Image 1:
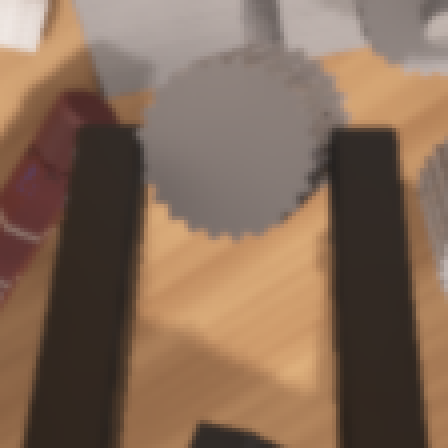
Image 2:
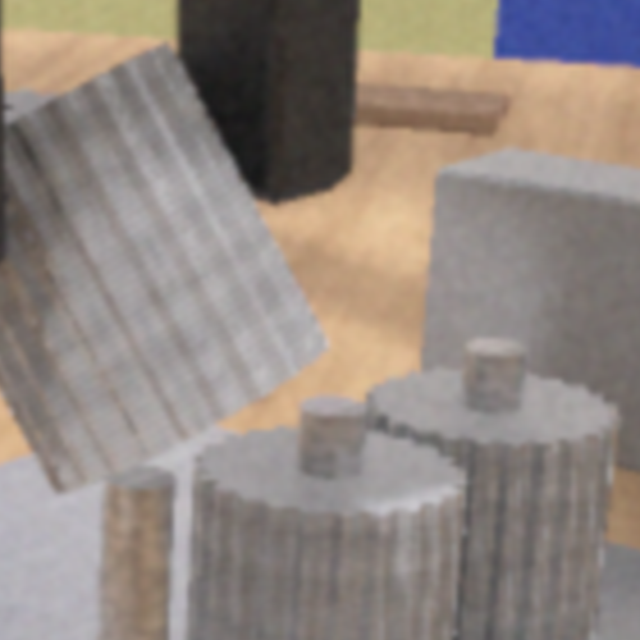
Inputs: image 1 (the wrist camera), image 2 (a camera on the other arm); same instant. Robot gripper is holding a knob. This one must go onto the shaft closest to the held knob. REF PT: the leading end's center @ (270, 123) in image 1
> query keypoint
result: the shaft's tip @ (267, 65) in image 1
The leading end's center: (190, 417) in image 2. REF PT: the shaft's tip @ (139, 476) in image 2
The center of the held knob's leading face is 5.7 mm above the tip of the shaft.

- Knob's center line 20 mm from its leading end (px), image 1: (231, 146)
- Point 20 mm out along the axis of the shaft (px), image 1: (278, 159)
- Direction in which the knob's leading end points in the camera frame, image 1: [0.22, -0.14, 0.97]
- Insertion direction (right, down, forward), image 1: [-0.07, -0.59, 0.80]
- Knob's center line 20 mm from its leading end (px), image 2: (47, 153)
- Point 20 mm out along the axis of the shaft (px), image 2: (150, 194)
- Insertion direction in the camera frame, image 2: [-0.01, 0.94, 0.33]
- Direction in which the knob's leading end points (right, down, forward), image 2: [0.48, 0.87, 0.08]
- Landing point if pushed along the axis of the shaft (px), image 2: (186, 498)
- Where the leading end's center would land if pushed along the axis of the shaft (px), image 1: (267, 98)
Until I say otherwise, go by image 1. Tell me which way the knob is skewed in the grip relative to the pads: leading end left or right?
Right
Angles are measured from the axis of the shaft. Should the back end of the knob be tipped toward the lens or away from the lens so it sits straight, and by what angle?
Away from the lens, 30°
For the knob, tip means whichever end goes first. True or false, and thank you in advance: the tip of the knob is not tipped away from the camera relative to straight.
False
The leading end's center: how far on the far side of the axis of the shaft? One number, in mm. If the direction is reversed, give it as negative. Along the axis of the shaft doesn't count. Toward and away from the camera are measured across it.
5
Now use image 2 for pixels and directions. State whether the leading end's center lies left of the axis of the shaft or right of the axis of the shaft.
Right
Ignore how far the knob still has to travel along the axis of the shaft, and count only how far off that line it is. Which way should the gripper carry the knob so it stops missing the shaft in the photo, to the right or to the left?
It should carry it to the left.
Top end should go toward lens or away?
toward
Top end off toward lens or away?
away
